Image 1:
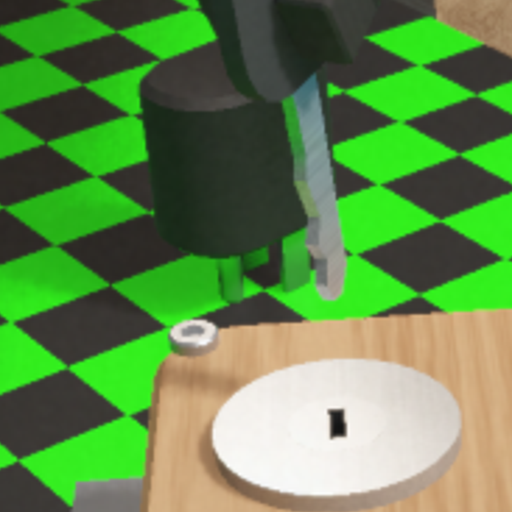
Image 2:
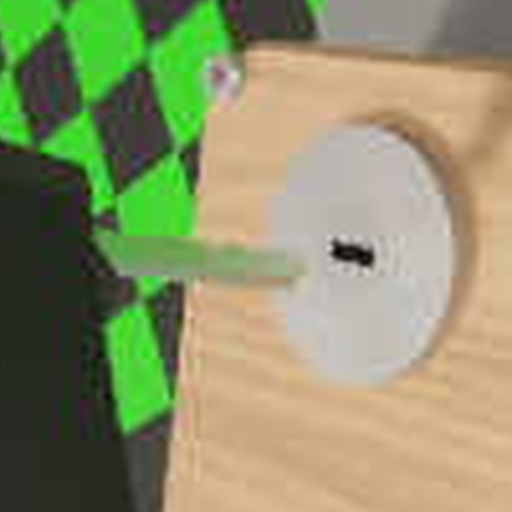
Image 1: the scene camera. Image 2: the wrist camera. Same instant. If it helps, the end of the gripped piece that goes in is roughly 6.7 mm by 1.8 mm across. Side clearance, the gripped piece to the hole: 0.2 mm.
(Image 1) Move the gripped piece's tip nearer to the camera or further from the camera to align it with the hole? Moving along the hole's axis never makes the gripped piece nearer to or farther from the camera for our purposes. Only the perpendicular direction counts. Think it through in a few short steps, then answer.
Image 1: leading end at (332, 296), hole at (337, 423)
Image 2: leading end at (300, 268), hole at (352, 254)
Let g be the gap along the axis, d the offset away from image 1's camera, and s the offset to the right in image 1
s ≈ 0.7 mm
In image 1 it looks 16.4 mm out along the axis: 0.84 g + 0.55 d = 16.4
In image 2 it looks 5.9 mm out along the axis: 0.7 g - 0.7 d + 0.09 s = 5.9
Solving: g = 15.1 mm, d = 6.8 mm
So: Nearer
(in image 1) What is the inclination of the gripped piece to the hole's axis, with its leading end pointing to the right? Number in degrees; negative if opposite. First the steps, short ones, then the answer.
Leading end at (332, 296)
30 mm back along its center line: (296, 85)
If it were straight, that would be at (314, 83)
The difference has a component of 18.3 px to the left
At about 8.33 px/mm, that's 18.3 / 8.33 = 2.2 mm
Its tail end leans asin(2.2 / 30) = 4° that way, so its leading end points to the right
So: 4
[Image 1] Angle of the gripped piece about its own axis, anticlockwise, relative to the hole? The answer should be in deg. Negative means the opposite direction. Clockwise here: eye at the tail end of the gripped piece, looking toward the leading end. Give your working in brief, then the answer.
Across its leading end, its midline runs from (325, 295) to (338, 297)
Matched to the hole, that would run from (325, 297) to (339, 295)
So it's rolled about 27° clockwise
So: -27
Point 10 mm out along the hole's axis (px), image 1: (331, 358)
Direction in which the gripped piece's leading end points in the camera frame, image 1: [0.08, 0.83, 0.55]
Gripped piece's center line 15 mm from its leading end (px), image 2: (200, 258)
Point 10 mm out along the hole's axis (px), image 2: (292, 253)
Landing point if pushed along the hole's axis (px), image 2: (393, 267)
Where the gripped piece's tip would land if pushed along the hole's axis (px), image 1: (340, 394)
